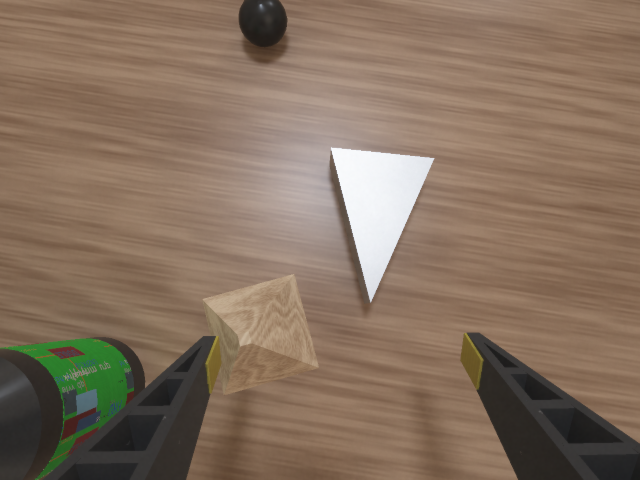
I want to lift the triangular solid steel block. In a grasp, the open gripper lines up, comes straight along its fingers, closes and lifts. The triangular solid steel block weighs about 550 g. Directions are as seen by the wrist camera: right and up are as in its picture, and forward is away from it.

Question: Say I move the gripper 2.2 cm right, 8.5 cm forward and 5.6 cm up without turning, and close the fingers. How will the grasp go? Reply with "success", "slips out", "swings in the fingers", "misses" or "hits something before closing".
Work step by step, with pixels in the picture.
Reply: Open fingertips: (293, 214) and (448, 212)
Their height above the table: 1.6 cm
Way in: clear.
The fingers overlap it by 1.7 cm from their tips.
Width at the pads: 3.9 cm
Once gripped, the pads press on it about 20° from head-on.
Weight: about 550 g
Center of mass: (375, 207)
The pads can hold that.
Answer: success

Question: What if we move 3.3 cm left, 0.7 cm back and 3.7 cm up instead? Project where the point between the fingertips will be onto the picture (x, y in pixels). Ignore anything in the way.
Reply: (250, 249)

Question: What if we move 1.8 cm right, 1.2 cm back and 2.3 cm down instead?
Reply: (396, 422)

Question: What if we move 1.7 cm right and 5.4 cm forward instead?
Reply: (370, 320)

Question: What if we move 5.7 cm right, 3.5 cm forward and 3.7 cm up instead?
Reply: (460, 247)

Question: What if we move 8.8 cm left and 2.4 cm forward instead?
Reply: (136, 333)

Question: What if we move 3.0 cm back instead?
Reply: (346, 374)

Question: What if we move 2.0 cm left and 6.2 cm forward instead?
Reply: (296, 317)

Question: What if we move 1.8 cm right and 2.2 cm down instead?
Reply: (388, 406)
